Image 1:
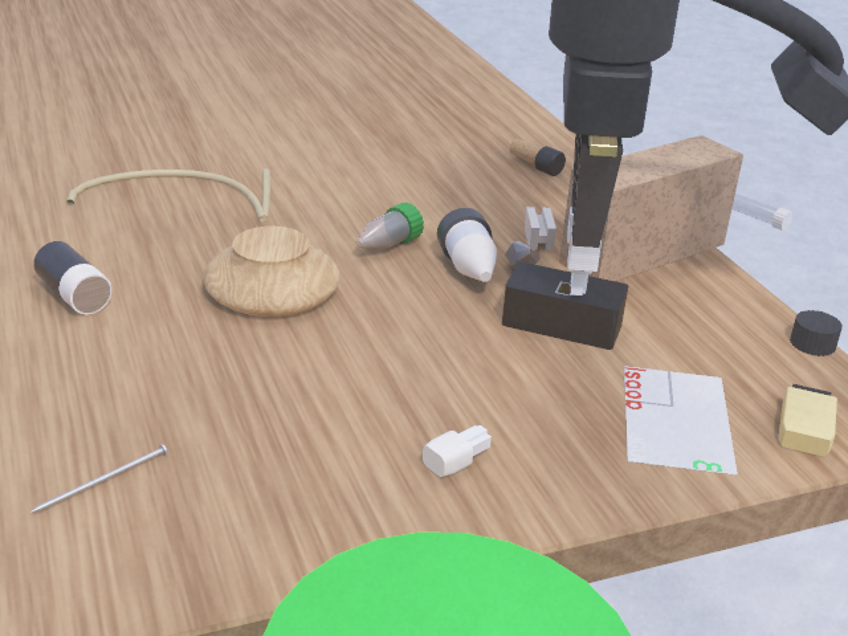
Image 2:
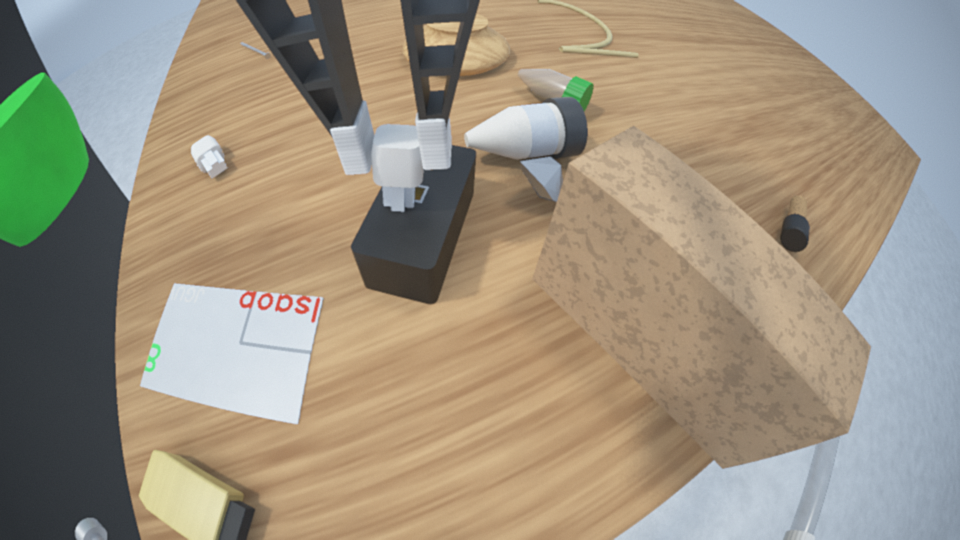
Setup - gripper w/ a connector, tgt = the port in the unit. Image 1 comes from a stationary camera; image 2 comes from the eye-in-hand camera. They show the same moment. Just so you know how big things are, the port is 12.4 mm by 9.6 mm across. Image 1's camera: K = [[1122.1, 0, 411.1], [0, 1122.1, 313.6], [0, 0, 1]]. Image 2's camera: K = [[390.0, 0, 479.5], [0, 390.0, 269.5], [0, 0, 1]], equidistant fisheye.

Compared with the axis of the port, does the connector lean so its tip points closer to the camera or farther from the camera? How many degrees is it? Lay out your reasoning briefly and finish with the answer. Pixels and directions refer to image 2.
If it were straight, the connector would be seen about 43° from end-on
It's seen about 41° from end-on
Its top leans 43 - 41 = 2° closer to the camera, so its tip points farther from the camera
Answer: 2 degrees farther

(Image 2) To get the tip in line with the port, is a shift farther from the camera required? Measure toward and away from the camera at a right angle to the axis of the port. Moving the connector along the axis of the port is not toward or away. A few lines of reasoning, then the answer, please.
Image 2: tip at (399, 200), port at (408, 191)
Image 1: tip at (575, 291), port at (565, 288)
Let g be the gap along the axis, d the offset away from image 2's camera, and s the offset to the right in image 2
s ≈ -4.2 mm
In image 2 it looks -3.2 mm out along the axis: 0.7 g + 0.72 d + 0.01 s = -3.2
In image 1 it looks -0.7 mm out along the axis: 0.87 g - 0.14 d + 0.47 s = -0.7
Solving: g = 0.7 mm, d = -5.0 mm
Answer: yes

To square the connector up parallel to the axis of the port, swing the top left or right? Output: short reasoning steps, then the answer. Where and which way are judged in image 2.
Tip at (399, 200)
30 mm back along its center line: (398, 143)
If it were straight, that would be at (391, 142)
The difference has a component of 6.7 px right
At about 2.93 px/mm, that's 6.7 / 2.93 = 2.3 mm
Its top leans asin(2.3 / 30) = 4° that way, so its tip points left
Answer: left

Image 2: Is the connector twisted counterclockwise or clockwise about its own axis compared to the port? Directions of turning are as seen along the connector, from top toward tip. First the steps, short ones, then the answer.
Across its tip, its midline runs from (385, 200) to (413, 201)
Matched to the port, that would run from (385, 197) to (413, 204)
So it's rolled about 14° counterclockwise
Answer: counterclockwise
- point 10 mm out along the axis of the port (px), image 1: (567, 273)
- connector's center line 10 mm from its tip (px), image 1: (578, 275)
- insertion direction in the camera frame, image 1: [-0.05, 0.85, 0.52]
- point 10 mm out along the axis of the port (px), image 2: (406, 173)
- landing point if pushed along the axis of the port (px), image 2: (399, 201)
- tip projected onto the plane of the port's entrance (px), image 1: (575, 292)

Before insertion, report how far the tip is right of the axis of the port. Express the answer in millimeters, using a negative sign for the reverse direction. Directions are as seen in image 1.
6.0

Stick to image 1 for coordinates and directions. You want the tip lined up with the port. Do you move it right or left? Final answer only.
left
